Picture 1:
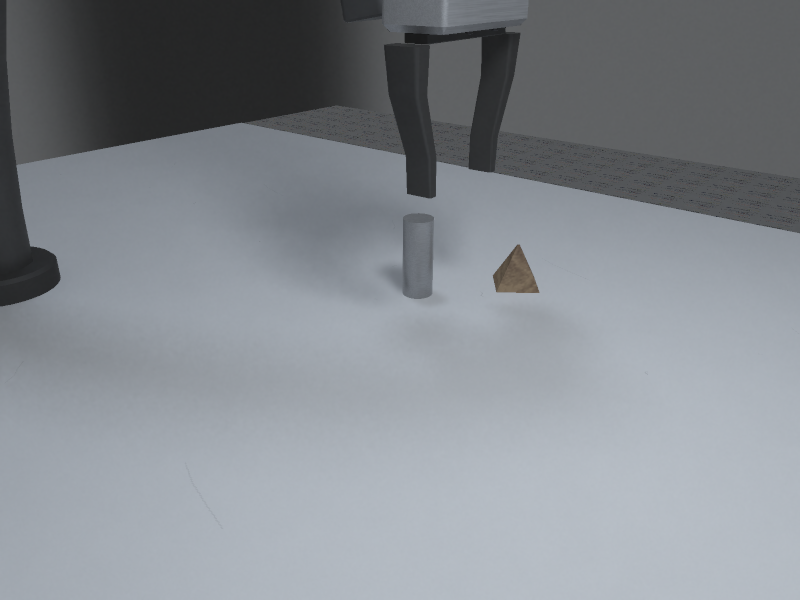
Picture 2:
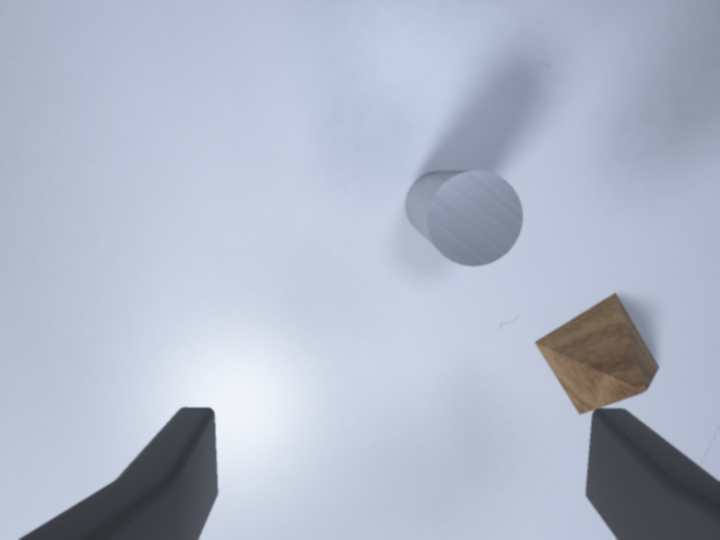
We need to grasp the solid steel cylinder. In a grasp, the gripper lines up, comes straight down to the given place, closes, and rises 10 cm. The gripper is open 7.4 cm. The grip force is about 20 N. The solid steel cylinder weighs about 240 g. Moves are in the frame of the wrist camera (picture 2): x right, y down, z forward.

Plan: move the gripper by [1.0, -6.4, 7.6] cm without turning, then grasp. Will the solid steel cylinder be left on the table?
No

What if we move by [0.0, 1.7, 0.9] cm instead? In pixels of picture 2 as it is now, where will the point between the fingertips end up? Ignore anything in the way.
[400, 519]

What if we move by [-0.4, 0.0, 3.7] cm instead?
[378, 410]

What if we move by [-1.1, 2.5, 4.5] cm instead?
[352, 493]
